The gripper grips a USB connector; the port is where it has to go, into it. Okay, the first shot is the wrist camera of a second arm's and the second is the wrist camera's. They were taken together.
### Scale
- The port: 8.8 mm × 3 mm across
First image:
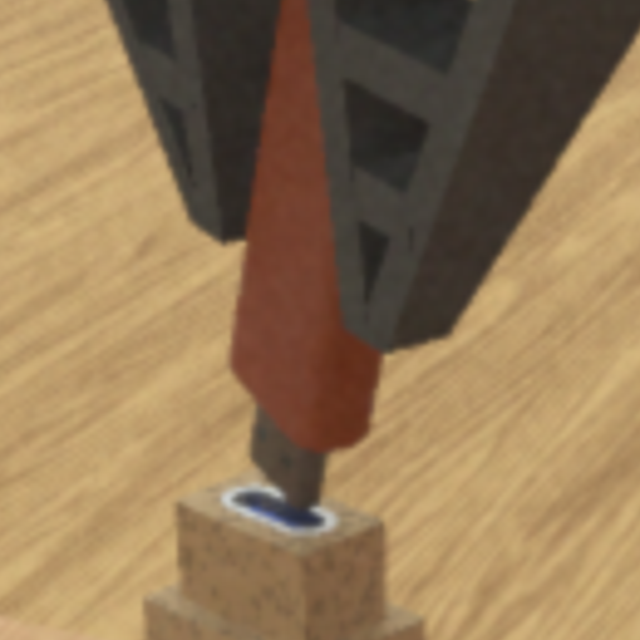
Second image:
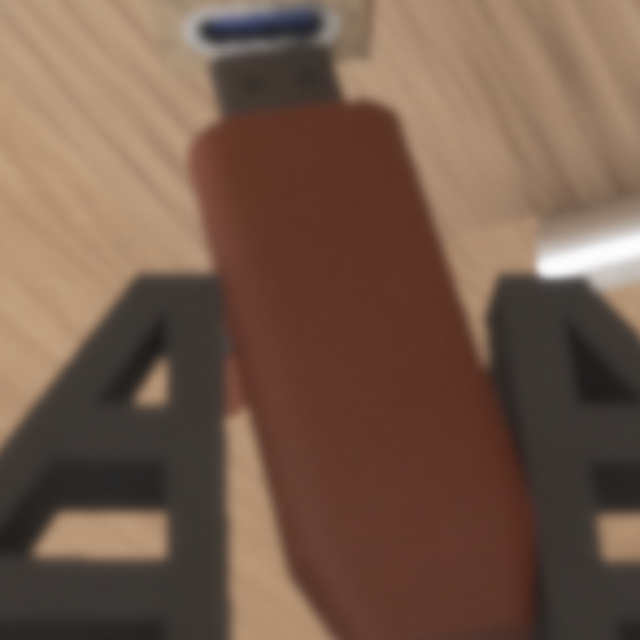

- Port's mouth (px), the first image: (278, 510)
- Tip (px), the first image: (283, 480)
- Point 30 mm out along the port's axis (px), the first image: (262, 117)
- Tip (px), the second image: (267, 57)
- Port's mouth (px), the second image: (260, 28)
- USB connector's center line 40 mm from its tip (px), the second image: (430, 610)
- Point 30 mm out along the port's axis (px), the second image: (236, 427)
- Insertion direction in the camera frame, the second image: [0.08, -0.85, 0.52]
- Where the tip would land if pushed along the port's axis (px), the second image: (269, 27)
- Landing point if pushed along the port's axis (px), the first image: (284, 512)
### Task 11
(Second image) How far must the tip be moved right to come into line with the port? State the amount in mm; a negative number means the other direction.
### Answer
-0.6
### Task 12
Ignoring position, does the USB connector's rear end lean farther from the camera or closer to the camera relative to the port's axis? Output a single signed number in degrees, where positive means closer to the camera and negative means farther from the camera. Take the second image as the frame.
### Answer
+3
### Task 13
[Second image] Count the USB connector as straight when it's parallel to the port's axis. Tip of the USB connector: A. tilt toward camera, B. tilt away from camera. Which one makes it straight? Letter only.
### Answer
A
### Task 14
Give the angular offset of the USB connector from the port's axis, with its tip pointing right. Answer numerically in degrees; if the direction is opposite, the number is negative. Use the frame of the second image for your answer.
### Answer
-15
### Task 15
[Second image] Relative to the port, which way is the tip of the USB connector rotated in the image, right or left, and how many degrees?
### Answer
Left, 15 degrees
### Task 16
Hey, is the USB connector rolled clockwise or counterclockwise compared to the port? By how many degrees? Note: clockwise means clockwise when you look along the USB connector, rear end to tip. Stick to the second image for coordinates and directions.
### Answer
Clockwise, 12 degrees
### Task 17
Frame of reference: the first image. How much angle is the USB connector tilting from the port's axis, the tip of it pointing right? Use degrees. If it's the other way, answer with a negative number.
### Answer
-10
